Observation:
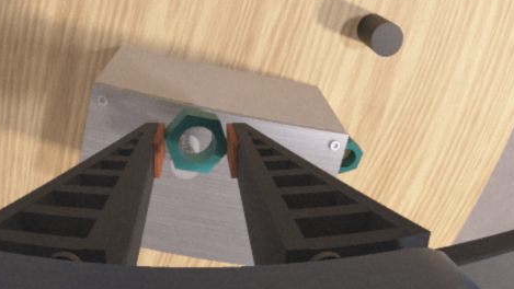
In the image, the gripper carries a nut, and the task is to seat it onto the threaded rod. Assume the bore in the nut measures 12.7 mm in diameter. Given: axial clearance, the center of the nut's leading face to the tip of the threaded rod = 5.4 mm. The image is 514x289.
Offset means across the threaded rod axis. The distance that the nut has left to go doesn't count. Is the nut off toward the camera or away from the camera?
toward the camera

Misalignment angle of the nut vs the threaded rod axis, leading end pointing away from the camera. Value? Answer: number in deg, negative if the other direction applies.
1

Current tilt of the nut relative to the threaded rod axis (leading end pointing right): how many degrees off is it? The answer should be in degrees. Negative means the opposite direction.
-7
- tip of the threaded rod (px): (185, 165)
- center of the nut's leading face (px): (193, 136)
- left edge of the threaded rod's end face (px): (169, 164)
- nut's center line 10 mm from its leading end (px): (197, 144)
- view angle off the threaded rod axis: 21°
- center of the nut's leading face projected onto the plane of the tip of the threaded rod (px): (193, 132)
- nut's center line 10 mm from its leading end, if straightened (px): (193, 145)
